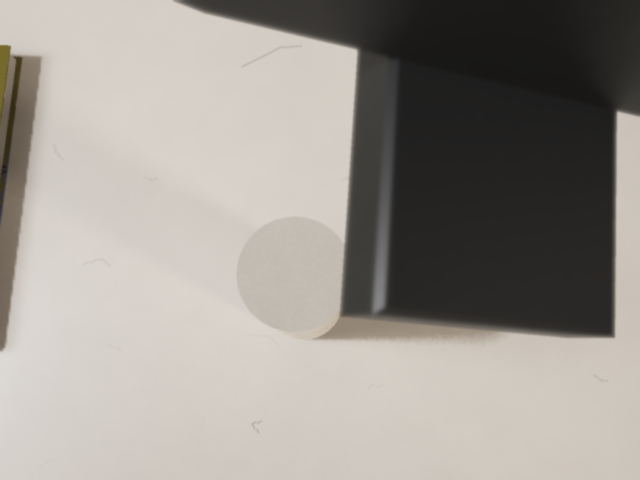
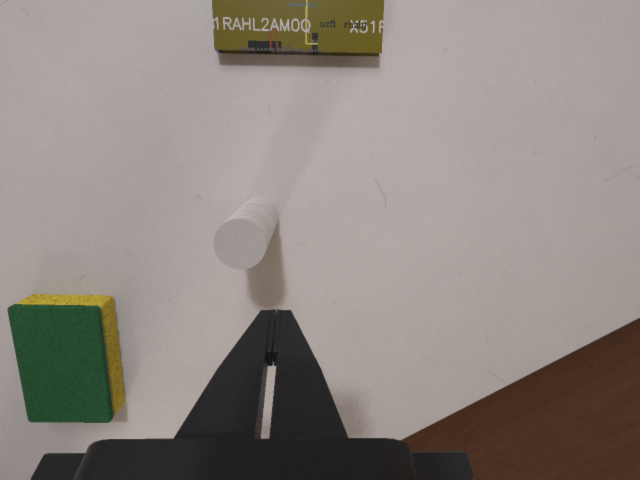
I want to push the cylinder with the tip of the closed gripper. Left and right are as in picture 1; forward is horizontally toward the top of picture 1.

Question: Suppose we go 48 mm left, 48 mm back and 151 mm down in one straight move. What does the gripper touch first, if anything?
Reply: The cylinder
